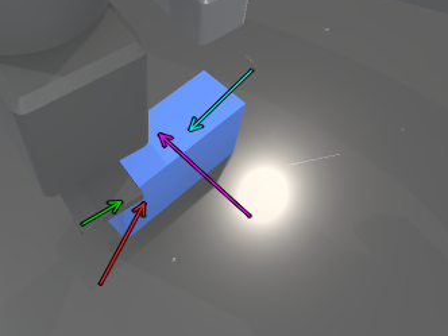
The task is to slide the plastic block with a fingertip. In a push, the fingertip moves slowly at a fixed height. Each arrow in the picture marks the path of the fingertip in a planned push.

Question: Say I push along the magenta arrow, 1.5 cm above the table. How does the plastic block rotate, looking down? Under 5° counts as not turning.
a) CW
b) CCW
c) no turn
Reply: b
